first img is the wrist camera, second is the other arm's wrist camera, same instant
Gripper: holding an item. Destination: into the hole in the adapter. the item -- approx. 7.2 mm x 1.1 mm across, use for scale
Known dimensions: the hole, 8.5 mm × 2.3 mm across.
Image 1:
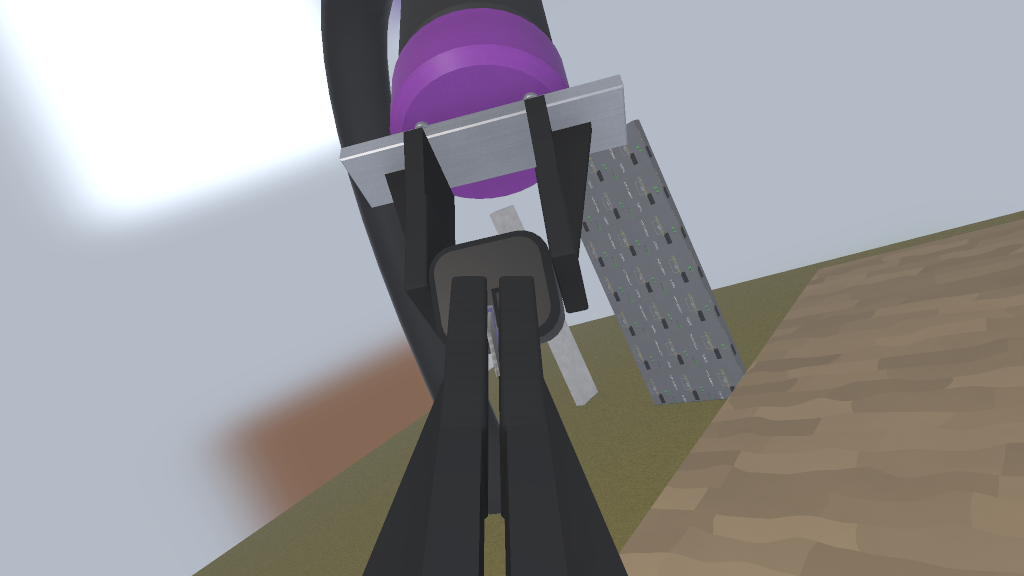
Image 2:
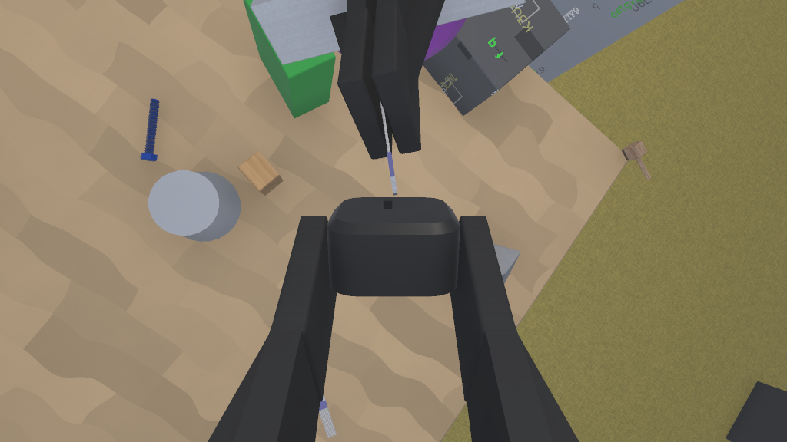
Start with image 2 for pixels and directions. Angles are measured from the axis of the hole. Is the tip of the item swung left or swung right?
It's swung right.
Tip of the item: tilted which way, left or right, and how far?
8° to the right
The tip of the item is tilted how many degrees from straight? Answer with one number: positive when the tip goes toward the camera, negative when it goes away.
+18°
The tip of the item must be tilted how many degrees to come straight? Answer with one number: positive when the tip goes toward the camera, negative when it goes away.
-18°
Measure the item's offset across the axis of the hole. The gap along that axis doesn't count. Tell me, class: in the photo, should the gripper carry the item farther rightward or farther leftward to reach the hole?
It should carry it farther leftward.
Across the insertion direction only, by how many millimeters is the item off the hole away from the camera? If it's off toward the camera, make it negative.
+3.1 mm
